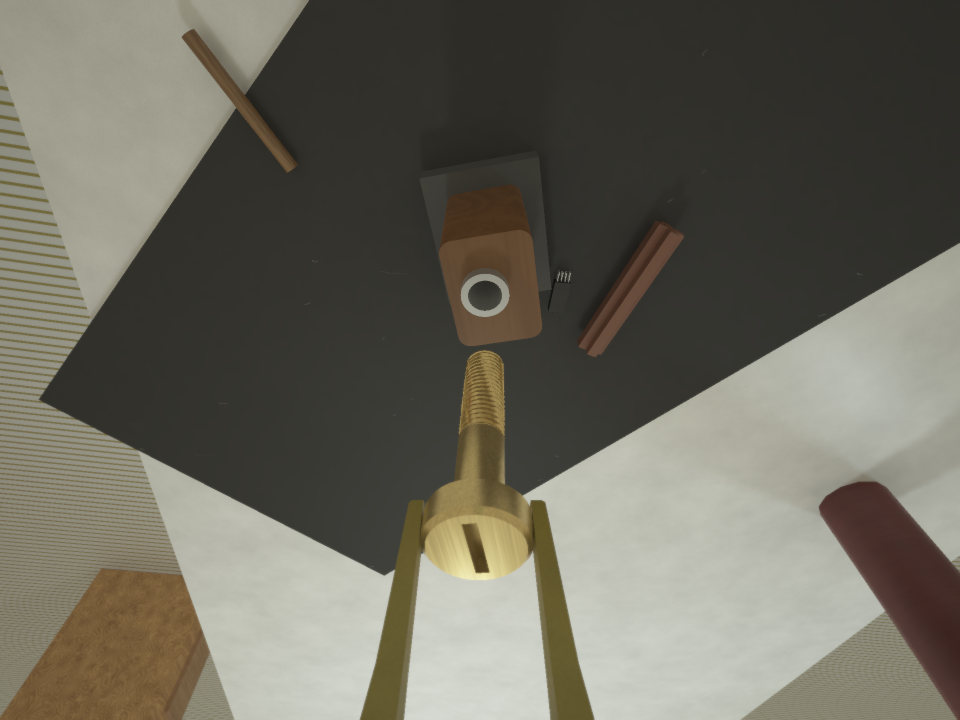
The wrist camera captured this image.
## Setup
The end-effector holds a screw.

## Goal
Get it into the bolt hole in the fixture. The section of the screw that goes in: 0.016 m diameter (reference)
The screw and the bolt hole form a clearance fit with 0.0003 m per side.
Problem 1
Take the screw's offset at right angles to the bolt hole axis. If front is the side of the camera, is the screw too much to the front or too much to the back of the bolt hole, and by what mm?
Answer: Too much to the back, 8 mm.

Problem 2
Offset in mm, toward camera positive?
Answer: -8 mm

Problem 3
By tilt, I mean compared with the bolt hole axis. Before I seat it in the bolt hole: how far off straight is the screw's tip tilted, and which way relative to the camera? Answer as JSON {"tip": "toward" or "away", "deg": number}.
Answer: {"tip": "away", "deg": 4}

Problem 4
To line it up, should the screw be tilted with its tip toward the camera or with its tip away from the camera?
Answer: Tilt it 4° with its tip toward the camera.

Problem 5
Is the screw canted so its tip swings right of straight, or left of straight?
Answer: Right

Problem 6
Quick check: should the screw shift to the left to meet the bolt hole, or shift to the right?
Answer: It should shift to the right.
